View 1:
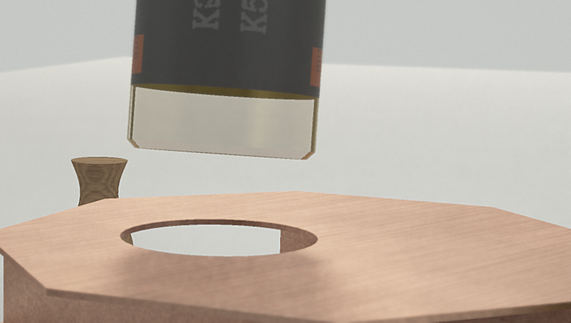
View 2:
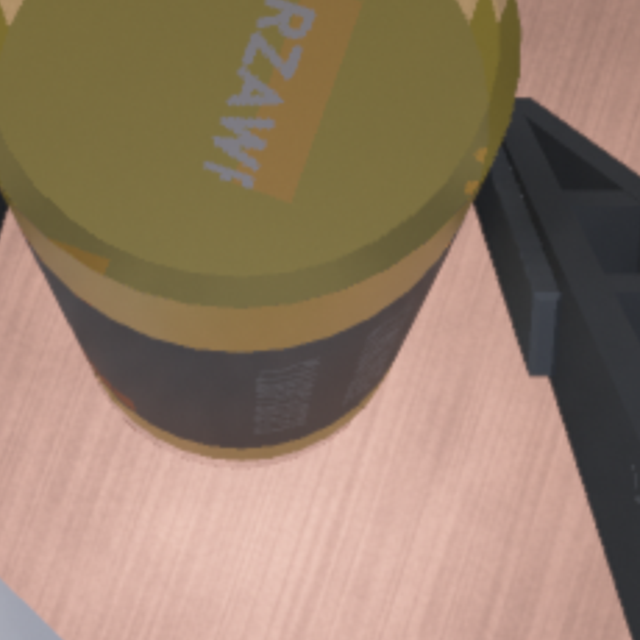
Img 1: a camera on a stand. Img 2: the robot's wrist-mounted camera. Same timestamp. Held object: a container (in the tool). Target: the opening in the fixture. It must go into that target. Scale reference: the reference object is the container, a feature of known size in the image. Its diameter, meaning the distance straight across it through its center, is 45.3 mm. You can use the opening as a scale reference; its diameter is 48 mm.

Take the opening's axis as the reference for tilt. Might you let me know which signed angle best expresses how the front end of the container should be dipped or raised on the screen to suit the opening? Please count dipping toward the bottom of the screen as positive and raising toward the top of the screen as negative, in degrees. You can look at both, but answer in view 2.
-7°
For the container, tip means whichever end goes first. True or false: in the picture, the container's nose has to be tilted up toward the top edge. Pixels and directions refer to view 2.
True
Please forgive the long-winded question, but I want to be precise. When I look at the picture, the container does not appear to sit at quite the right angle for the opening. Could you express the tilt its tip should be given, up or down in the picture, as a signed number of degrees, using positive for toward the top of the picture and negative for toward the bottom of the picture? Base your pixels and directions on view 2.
+7°
